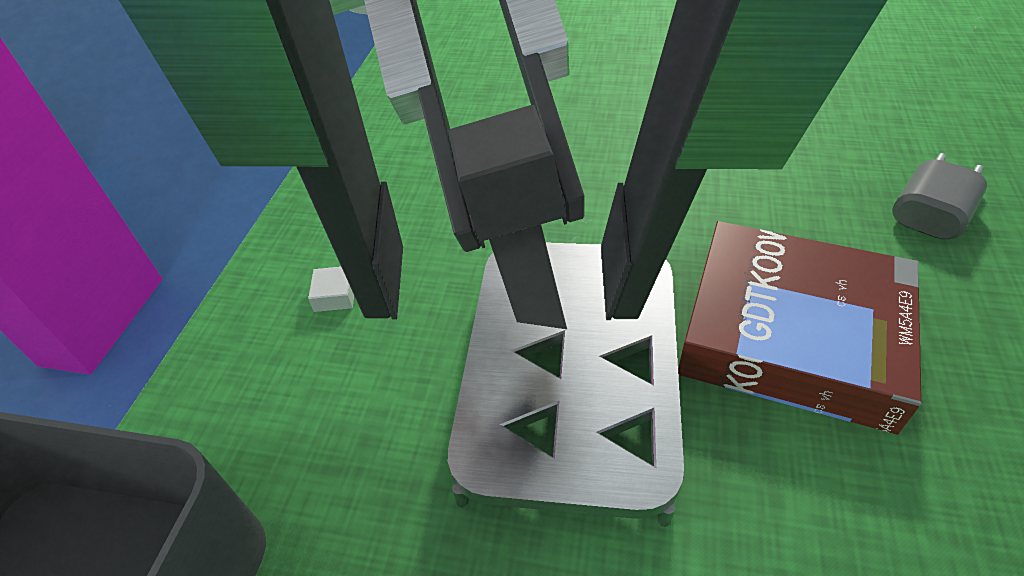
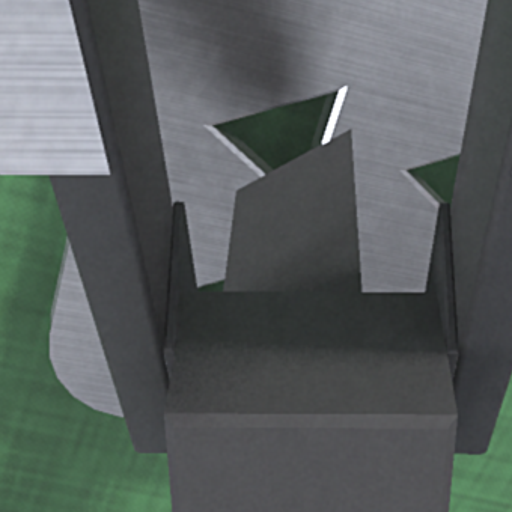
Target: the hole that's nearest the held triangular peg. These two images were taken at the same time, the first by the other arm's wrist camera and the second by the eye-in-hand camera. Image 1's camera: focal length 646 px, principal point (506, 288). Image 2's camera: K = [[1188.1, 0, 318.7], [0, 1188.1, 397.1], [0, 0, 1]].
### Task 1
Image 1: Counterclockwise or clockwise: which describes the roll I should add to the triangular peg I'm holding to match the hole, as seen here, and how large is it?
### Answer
Clockwise, 17°.
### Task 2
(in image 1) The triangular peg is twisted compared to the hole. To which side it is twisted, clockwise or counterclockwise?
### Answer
Counterclockwise
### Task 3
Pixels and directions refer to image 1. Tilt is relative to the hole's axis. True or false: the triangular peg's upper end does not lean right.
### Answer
true
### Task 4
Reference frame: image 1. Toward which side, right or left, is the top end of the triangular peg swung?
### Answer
left
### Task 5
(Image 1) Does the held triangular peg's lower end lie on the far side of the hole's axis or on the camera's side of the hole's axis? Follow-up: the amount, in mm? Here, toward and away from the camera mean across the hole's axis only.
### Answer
Far side, 2.3 mm
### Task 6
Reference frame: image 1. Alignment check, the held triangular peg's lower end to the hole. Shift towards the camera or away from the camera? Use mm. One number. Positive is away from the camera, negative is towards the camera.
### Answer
-2.3
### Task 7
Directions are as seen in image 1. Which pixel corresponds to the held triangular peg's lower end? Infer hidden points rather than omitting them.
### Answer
(546, 315)
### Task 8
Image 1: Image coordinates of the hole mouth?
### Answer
(545, 352)
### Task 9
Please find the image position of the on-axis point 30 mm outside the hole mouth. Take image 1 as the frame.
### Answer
(544, 308)
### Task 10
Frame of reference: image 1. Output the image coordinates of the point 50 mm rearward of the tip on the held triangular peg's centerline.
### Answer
(522, 227)
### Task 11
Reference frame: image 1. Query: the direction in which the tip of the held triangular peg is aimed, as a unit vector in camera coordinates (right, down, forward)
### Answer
[0.22, 0.66, 0.72]
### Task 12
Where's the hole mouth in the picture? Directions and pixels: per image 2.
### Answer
(285, 144)
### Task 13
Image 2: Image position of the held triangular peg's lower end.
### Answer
(311, 187)
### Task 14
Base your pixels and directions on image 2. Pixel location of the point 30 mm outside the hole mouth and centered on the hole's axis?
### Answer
(309, 220)
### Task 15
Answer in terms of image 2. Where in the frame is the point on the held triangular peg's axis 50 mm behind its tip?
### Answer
(311, 344)
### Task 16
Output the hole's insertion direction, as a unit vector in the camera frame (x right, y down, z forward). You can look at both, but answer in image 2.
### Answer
[-0.16, -0.59, 0.79]
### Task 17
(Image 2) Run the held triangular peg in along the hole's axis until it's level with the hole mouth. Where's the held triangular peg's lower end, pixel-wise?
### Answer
(293, 133)
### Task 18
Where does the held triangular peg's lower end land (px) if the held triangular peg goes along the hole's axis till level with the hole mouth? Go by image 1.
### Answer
(547, 348)
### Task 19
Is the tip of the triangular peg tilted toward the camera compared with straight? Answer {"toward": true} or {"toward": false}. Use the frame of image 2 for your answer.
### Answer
{"toward": false}
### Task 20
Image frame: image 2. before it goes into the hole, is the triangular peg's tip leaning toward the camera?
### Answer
no
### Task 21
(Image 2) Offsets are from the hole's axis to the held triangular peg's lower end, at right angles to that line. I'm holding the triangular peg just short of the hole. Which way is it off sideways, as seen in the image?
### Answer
Right.
